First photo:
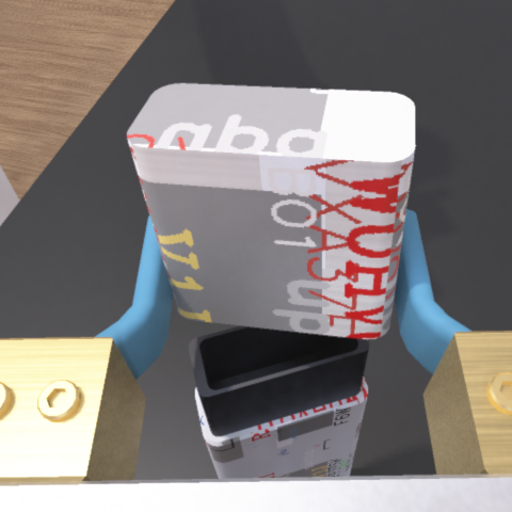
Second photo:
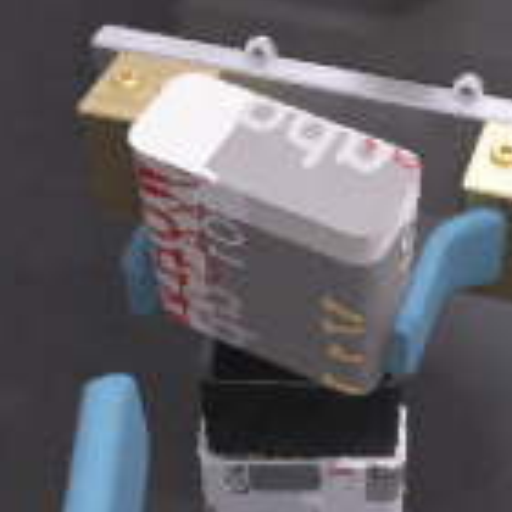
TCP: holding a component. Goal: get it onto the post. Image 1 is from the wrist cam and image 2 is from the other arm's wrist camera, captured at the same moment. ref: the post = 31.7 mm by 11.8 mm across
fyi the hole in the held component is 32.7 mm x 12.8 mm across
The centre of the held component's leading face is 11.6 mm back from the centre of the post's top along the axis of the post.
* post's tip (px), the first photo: (278, 344)
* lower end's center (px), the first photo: (285, 293)
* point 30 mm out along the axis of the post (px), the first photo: (273, 240)
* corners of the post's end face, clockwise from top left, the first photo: (186, 340), (349, 296), (372, 349), (198, 399)
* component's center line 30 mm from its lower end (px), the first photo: (274, 148)
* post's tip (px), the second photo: (301, 356)
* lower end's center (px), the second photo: (283, 318)
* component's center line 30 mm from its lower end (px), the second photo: (275, 176)
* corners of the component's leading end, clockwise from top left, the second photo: (207, 240), (414, 325), (367, 404), (153, 311)
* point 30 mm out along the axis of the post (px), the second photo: (297, 213)
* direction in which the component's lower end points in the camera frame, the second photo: [-0.02, 0.54, 0.84]
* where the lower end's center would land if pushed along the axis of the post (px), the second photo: (286, 369)
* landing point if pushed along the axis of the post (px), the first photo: (286, 328)
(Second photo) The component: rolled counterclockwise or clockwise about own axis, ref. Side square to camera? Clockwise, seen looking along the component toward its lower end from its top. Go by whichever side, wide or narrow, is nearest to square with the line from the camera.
clockwise
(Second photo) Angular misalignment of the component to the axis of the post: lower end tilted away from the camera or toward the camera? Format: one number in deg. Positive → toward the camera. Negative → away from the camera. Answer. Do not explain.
-6
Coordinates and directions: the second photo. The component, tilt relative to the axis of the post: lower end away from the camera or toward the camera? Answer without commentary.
away
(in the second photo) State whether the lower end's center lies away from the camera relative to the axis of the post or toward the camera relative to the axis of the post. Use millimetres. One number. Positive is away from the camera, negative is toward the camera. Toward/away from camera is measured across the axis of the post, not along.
-3
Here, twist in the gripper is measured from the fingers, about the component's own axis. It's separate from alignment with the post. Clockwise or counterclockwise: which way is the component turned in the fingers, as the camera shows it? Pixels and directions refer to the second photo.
clockwise
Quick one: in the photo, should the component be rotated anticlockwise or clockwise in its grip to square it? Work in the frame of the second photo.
It should be rotated anticlockwise in its grip.
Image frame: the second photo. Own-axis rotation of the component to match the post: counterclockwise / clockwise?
counterclockwise
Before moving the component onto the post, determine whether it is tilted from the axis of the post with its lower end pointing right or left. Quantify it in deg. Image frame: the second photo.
right, 1°
